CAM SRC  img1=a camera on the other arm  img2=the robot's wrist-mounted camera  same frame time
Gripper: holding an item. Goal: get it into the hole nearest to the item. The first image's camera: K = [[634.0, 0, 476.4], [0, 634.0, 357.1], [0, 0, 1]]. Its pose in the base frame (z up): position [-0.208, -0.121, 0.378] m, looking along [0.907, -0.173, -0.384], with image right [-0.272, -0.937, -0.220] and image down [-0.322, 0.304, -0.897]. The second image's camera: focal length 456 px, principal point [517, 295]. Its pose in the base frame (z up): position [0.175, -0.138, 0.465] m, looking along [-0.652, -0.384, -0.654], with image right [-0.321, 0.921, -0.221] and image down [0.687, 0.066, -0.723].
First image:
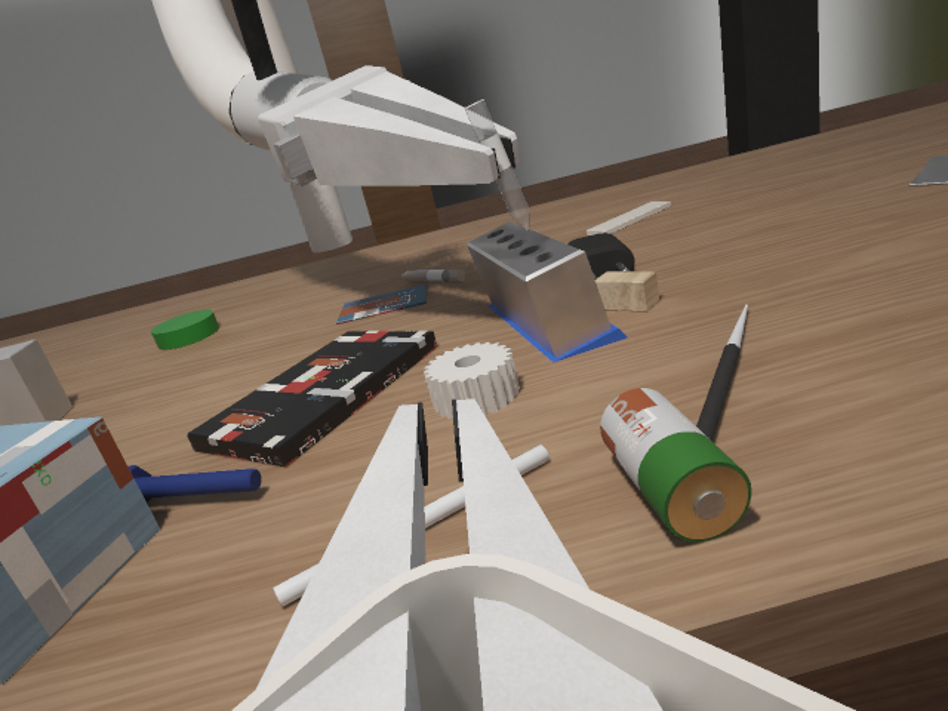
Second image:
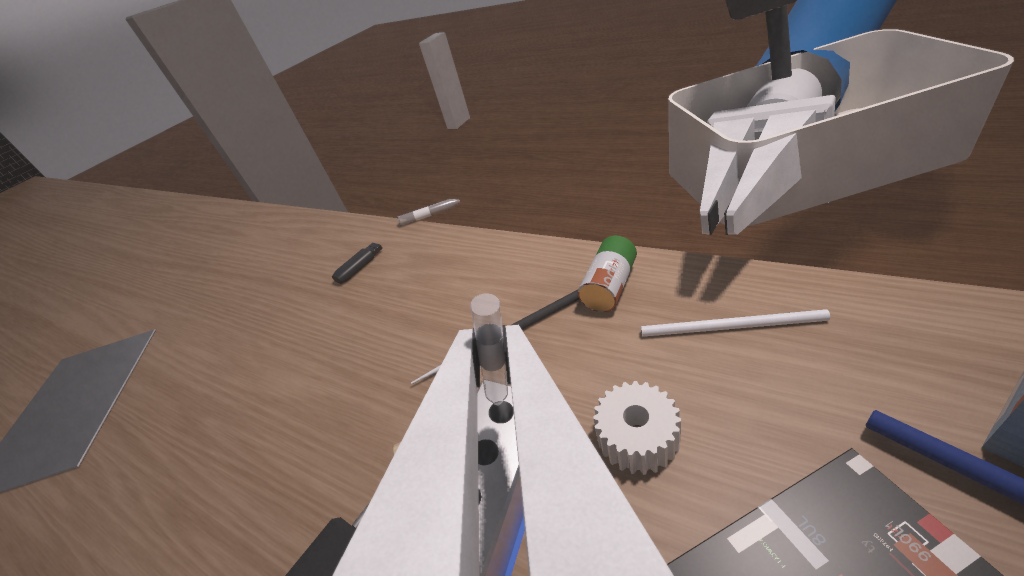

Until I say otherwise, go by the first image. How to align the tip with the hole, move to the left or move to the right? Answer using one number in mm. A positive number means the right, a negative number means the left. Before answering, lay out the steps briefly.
Tip at [527, 229], hole at [543, 257]
Gap along the axis ≈ 15.2 mm
Pushed straight in, it lands at [537, 257]
Its miss has a component of 5.4 px to the left
Scale that way ≈ 2.06 px/mm
Offset = 5.4 / 2.06 = 2.6 mm
Answer: 2.6
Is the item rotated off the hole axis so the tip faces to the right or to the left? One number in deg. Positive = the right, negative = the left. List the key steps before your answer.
Tip at [527, 229]
50 mm back along its center line: [484, 129]
If it were straight, that would be at [488, 128]
The difference has a component of 4.1 px to the left
At about 2.23 px/mm, that's 4.1 / 2.23 = 1.8 mm
Its back end leans asin(1.8 / 50) = 2° that way, so its tip points to the right
Answer: 2
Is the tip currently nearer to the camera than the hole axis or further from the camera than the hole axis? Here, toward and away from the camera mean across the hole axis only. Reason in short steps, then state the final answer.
The first image: tip at [527, 229], hole at [543, 257]
The second image: tip at [497, 403], hole at [501, 412]
Let g be the gap along the axis, d the offset away from the first image's camera, and s the offset to the right in the first image
s ≈ -2.6 mm
In the first image it looks 15.6 mm out along the axis: 0.95 g + 0.31 d = 15.6
In the second image it looks 3.8 mm out along the axis: 0.51 g - 0.62 d + 0.6 s = 3.8
Solving: g = 15.2 mm, d = 3.8 mm
Answer: Further
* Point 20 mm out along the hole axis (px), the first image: [529, 219]
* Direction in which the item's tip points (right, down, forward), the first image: [0.41, 0.82, 0.39]
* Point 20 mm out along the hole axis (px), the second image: [497, 387]
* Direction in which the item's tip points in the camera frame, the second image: [0.03, 0.68, 0.73]
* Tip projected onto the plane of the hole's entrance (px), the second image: [500, 421]
